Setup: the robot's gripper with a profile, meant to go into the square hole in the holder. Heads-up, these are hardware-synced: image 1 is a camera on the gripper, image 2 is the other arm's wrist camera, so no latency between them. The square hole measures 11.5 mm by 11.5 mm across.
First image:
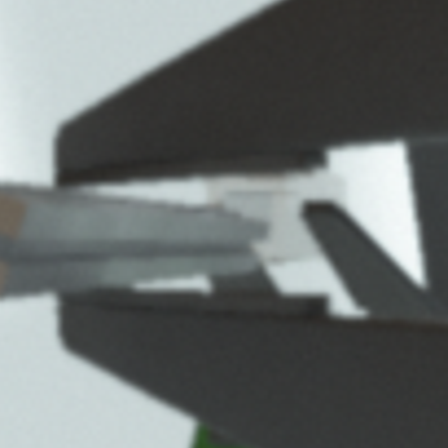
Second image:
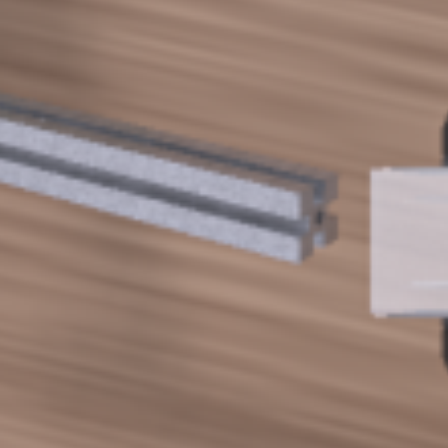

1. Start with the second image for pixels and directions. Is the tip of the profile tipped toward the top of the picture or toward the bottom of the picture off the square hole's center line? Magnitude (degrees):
down, 13°
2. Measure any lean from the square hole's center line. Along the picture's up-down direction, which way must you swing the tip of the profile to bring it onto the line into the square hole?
Upward
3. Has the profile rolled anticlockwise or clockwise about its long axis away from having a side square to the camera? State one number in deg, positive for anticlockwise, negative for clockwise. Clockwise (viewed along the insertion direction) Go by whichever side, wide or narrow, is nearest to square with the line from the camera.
-26
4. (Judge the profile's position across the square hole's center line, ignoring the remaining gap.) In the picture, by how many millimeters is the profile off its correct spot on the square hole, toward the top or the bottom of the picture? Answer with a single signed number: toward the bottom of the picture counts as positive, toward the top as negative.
-3.4 mm
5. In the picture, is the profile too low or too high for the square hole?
It's too high in the picture.
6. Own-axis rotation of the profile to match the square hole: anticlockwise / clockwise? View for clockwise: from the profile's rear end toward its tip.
anticlockwise
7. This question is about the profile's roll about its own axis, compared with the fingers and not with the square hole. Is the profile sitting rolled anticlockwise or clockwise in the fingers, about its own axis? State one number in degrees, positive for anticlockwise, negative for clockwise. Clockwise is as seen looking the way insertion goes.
-20
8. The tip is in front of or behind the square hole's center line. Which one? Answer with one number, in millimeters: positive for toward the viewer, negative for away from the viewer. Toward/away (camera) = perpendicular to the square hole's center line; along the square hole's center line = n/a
4.4
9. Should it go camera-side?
No.
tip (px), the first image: (240, 239)
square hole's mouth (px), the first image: (246, 218)
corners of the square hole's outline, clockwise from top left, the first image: (221, 191), (270, 190), (271, 244), (222, 245)
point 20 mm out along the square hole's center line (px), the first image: (204, 217)
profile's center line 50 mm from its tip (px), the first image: (179, 238)
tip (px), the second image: (319, 217)
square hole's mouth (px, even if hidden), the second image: (401, 242)
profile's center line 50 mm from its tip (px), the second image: (35, 145)
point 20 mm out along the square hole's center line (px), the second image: (273, 242)
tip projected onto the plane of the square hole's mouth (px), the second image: (387, 217)
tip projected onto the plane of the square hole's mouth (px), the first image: (261, 238)
